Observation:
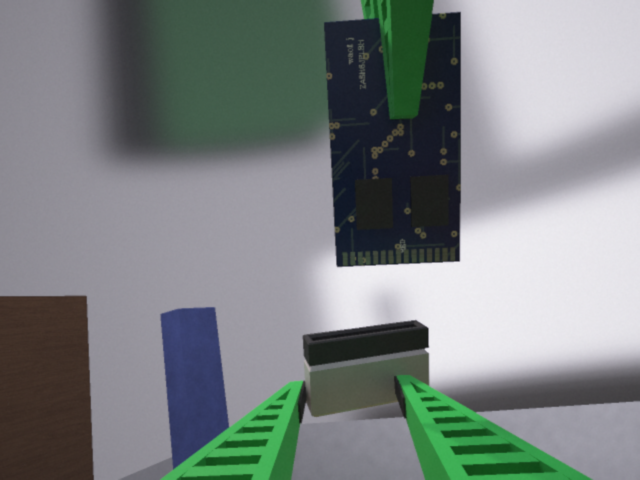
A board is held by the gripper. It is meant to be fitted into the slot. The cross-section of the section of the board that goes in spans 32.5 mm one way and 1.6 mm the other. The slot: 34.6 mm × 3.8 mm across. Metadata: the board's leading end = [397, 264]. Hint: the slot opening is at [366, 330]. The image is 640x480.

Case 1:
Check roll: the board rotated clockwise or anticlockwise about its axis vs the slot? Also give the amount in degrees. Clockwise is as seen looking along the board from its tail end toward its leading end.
17° clockwise
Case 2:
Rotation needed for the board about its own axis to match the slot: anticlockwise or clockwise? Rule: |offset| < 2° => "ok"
anticlockwise
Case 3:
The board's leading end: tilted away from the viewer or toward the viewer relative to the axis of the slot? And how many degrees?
3° away
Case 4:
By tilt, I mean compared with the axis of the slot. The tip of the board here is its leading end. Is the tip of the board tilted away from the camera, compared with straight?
Yes
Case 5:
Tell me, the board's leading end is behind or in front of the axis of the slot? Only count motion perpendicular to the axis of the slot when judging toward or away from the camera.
in front
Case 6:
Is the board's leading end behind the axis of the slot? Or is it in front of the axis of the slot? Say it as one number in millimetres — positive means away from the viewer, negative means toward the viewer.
-14.1
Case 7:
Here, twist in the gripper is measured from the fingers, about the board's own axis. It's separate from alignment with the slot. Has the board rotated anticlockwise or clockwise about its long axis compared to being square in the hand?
clockwise
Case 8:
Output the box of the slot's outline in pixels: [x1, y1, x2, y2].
[310, 321, 419, 340]
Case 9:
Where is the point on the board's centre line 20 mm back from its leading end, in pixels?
[395, 188]
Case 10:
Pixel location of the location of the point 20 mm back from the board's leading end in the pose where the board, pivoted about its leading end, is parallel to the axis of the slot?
[395, 188]
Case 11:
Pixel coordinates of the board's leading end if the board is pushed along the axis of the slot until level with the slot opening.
[399, 348]
